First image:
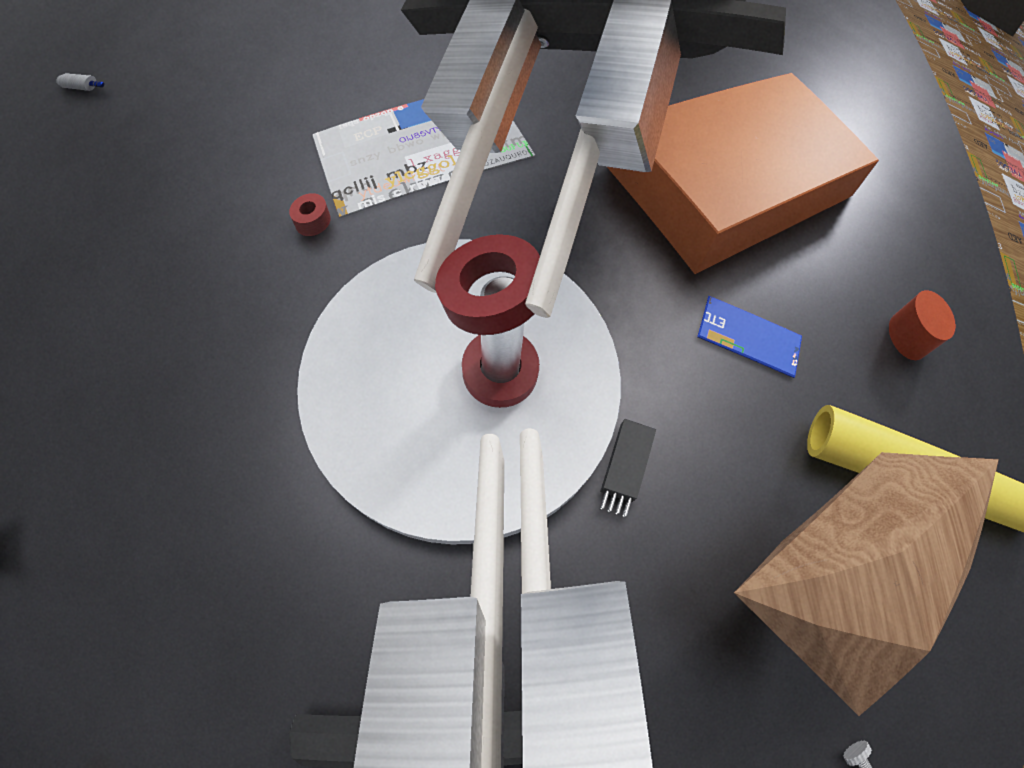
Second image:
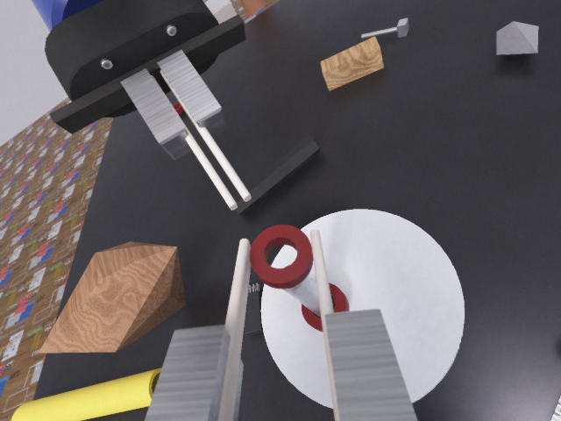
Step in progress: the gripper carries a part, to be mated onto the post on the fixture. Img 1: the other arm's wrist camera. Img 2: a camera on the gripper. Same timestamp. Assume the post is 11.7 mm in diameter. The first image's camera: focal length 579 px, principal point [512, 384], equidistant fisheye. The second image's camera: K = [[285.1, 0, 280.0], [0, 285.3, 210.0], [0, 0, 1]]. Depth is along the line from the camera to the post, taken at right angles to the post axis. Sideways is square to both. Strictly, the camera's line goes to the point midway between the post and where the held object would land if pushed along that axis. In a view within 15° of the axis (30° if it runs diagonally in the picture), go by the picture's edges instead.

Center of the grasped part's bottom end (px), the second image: [283, 259]
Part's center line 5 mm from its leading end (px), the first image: [489, 279]
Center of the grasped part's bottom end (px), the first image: [494, 293]
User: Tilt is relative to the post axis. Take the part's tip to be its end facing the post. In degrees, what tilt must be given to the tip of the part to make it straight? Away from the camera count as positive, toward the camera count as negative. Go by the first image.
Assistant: +10°
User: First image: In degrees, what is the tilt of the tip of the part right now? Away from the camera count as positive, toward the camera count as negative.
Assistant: -10°
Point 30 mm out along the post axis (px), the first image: [507, 218]
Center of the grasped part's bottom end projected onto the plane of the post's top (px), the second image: [290, 266]
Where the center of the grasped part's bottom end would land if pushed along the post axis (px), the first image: [494, 308]
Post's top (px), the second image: [290, 276]
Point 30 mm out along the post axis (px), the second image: [253, 245]
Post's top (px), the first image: [504, 294]
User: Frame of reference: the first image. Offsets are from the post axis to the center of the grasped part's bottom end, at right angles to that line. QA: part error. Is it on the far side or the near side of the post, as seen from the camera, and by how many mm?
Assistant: Near side, 4.1 mm
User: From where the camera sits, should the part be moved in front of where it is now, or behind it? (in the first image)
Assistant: behind
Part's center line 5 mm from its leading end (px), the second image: [281, 254]
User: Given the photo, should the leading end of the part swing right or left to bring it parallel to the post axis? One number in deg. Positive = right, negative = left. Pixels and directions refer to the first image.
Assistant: -14
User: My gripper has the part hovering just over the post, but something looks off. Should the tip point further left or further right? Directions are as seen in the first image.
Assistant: Further left.
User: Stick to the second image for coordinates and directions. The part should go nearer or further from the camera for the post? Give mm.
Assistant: Nearer, 3.2 mm.
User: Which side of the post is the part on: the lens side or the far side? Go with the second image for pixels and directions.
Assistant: the far side
